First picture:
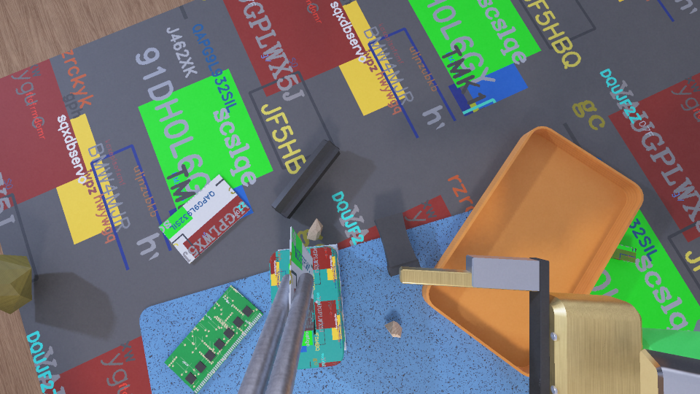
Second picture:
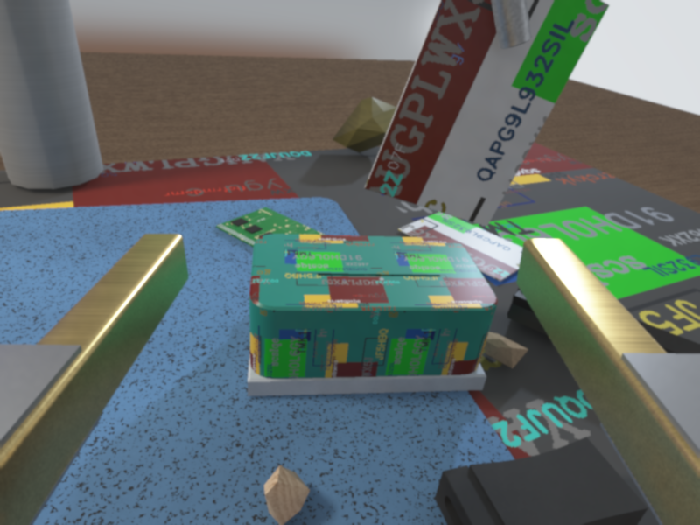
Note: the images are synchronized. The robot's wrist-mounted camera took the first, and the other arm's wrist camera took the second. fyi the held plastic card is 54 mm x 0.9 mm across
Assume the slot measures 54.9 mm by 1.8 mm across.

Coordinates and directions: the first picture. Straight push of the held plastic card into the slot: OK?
Not yet. Swing the held plastic card's tail end 15° down in the image, pivoting on its tip. Move the held plastic card 5 mm left and 14 mm down in the image. Then guide it straight in.
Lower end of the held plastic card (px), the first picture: (312, 292)
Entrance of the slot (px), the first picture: (312, 302)
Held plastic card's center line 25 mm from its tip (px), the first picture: (308, 289)
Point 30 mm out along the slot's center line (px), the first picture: (307, 309)
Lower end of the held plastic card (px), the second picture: (427, 208)
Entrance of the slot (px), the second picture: (380, 275)
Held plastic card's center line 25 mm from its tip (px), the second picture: (455, 149)
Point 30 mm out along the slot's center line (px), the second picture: (389, 213)
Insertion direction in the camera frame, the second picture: [-0.10, 0.86, 0.50]
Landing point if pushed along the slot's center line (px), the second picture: (413, 283)
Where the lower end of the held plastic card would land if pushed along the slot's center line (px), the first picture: (317, 286)
